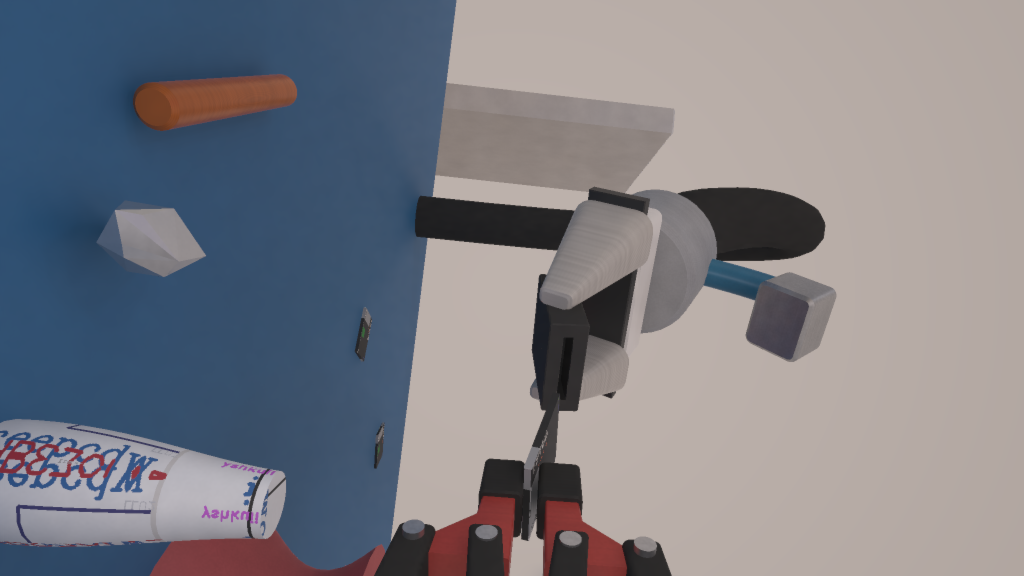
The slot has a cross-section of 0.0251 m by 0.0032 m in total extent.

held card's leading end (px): (554, 426)
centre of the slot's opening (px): (564, 369)
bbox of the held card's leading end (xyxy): [549, 391, 560, 458]
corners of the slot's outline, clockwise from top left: (563, 337), (573, 338), (565, 400), (556, 399)
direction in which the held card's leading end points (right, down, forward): [0.28, -0.41, 0.87]
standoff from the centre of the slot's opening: 30 mm
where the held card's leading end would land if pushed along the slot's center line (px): (544, 369)
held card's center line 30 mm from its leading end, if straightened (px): (568, 504)
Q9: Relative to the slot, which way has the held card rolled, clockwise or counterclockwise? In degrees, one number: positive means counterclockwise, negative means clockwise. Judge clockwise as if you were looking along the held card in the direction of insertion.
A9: 3
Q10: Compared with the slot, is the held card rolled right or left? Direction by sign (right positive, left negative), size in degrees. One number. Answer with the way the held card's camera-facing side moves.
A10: -3
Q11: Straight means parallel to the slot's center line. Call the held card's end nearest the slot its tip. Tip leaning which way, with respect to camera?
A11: Away from the camera.
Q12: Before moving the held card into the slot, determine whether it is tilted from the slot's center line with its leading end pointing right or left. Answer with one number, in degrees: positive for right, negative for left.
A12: 19
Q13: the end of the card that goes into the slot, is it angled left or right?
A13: right
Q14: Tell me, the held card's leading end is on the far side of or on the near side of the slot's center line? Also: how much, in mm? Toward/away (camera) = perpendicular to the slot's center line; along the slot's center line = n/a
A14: near side, 2 mm
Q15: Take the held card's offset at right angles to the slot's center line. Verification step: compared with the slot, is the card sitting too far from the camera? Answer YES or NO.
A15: NO
